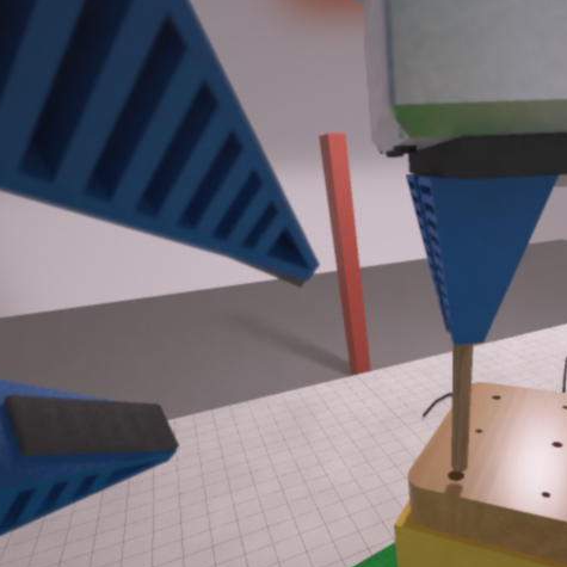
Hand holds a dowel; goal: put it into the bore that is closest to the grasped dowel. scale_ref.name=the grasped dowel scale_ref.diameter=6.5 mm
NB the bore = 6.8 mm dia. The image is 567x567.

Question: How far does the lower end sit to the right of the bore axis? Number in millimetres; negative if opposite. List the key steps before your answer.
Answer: Lower end at x=459, y=465, bore at x=455, y=475
Gap along the axis ≈ 5.3 mm
Pushed straight in, it lands at x=459, y=476
Its miss has a component of 3.4 px to the right
Scale that way ≈ 2.52 px/mm
Offset = 3.4 / 2.52 = 1.3 mm
So: +1.3

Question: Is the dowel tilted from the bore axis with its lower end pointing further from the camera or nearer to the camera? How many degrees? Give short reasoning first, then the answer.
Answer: Lower end at x=459, y=465
50 mm back along its center line: x=462, y=350
If it were straight, that would be at x=461, y=343
The difference has a component of 6.0 px nearer to the camera
At about 1.13 px/mm, that's 6.0 / 1.13 = 5.3 mm
Its top leans asin(5.3 / 50) = 6° that way, so its lower end points further from the camera
So: further, 6°

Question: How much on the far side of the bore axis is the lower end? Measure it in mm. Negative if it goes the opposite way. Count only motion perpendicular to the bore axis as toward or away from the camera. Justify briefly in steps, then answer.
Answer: Lower end at x=459, y=465, bore at x=455, y=475
Gap along the axis ≈ 5.3 mm
Pushed straight in, it lands at x=459, y=476
Its miss has a component of 1.1 px nearer to the camera
Scale that way ≈ 1.57 px/mm
Offset = 1.1 / 1.57 = 0.7 mm
So: -0.7

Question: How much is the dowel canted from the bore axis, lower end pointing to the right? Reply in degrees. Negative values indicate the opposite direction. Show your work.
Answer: Lower end at x=459, y=465
50 mm back along its center line: x=462, y=350
If it were straight, that would be at x=461, y=343
The difference has a component of 1.8 px to the right
At about 3.11 px/mm, that's 1.8 / 3.11 = 0.6 mm
Its top leans asin(0.6 / 50) = 1° that way, so its lower end points to the left
So: -1

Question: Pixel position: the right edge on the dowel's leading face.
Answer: x=467, y=466

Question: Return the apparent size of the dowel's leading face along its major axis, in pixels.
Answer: 17 px

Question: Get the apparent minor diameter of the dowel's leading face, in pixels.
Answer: 11 px

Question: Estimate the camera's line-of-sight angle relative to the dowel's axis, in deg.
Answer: 47°

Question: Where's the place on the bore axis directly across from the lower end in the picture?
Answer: x=455, y=464
